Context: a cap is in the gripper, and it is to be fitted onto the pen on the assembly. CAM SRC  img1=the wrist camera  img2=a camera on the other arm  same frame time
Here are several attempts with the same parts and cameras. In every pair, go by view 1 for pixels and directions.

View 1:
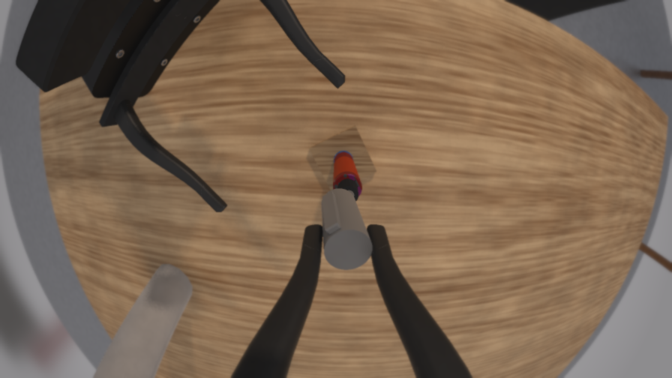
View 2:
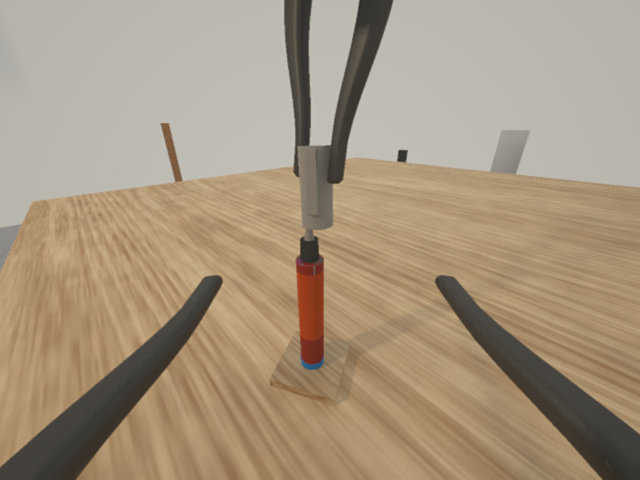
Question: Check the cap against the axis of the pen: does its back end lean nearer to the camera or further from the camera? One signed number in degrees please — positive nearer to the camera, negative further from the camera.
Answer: -3
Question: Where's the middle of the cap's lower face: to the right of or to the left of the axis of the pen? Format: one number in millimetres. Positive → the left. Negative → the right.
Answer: 5
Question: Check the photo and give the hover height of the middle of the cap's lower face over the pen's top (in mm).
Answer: 1

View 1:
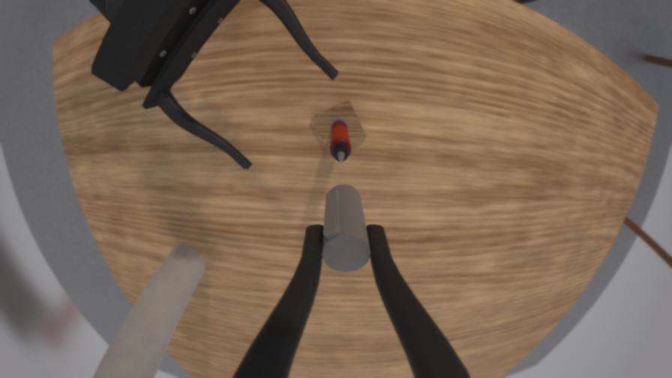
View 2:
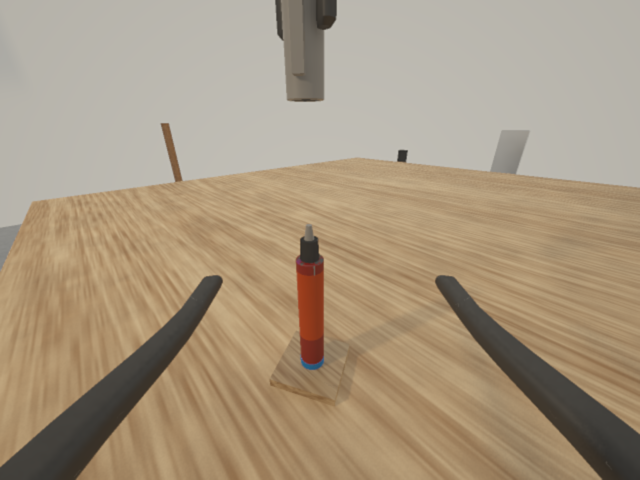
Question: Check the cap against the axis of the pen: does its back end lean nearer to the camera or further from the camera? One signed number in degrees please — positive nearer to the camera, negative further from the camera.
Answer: 0
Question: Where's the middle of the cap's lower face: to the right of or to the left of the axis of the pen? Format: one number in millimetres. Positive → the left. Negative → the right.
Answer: 0
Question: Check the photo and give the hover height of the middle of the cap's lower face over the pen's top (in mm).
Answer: 56
